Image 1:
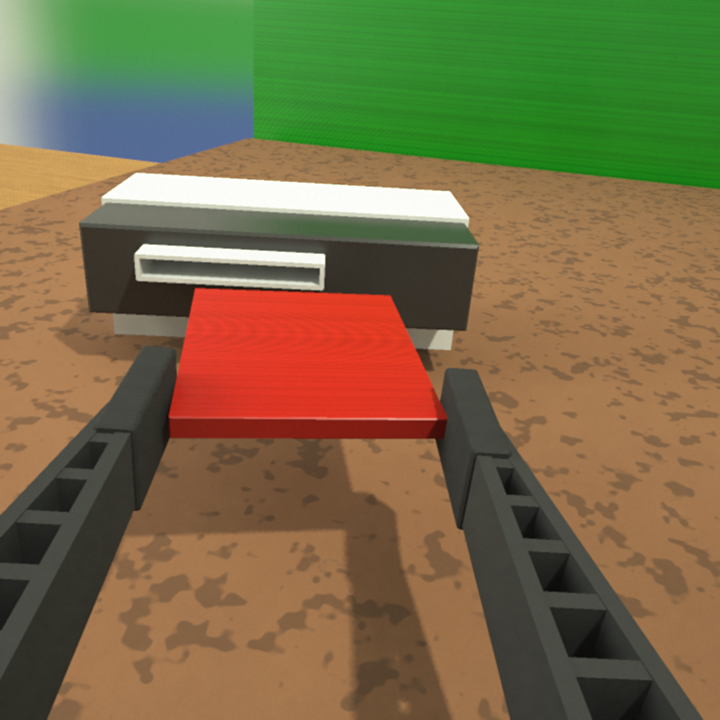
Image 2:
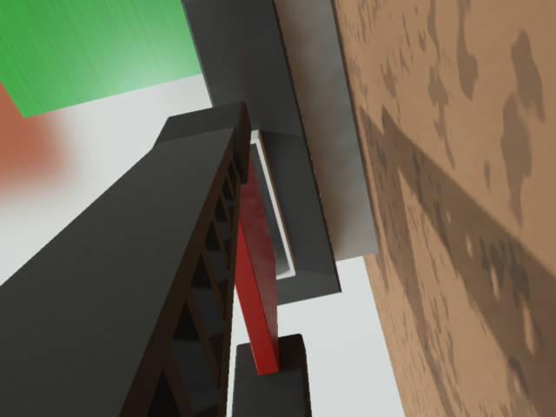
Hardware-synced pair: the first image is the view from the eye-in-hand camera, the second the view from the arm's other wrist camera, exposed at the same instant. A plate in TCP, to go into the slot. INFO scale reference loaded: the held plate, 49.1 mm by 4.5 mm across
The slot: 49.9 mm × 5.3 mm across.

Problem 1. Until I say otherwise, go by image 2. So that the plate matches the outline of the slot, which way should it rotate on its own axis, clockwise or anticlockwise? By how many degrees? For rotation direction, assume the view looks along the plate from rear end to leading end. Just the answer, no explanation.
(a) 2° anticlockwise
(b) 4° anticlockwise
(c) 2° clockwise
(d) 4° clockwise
a
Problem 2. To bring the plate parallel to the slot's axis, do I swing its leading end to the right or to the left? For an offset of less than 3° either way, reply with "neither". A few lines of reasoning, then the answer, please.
Leading end at (250, 185)
50 mm back along its center line: (243, 254)
If it were straight, that would be at (244, 277)
The difference has a component of 1.0 px to the left
At about 4.68 px/mm, that's 1.0 / 4.68 = 0.2 mm
Its rear end leans asin(0.2 / 50) = 0° that way
=> neither
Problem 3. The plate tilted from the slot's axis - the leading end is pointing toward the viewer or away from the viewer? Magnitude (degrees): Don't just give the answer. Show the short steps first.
Leading end at (250, 185)
50 mm back along its center line: (243, 254)
If it were straight, that would be at (244, 277)
The difference has a component of 22.7 px toward the viewer
At about 4.02 px/mm, that's 22.7 / 4.02 = 5.6 mm
Its rear end leans asin(5.6 / 50) = 6° that way, so its leading end points away from the viewer
=> Away, 6°
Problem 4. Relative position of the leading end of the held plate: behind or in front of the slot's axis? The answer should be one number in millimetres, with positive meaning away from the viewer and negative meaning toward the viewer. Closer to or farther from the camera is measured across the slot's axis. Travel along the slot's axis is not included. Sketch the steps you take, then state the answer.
Image 2: leading end at (250, 185), slot at (267, 213)
Image 1: leading end at (294, 299), slot at (230, 272)
Let g be the gap along the axis, d the offset away from image 2's camera, and s the offset to the right in image 2
s ≈ -5.4 mm
In image 2 it looks -8.0 mm out along the axis: 0.44 g + 0.9 d + 0.03 s = -8.0
In image 1 it looks 17.3 mm across the axis (right is positive): -0.99 d + 0.12 s = 17.3
Solving: g = 19.3 mm, d = -18.1 mm
=> -18.1
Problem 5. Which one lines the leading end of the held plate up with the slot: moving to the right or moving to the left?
Right
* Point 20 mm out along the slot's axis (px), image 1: (218, 298)
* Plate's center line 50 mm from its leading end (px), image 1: (308, 403)
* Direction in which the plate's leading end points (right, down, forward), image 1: [-0.13, -0.46, 0.88]
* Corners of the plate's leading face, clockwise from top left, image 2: (222, 105), (238, 101), (275, 259), (261, 262)
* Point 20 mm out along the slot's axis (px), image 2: (267, 241)
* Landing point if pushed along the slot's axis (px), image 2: (251, 162)
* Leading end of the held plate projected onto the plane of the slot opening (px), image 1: (298, 274)
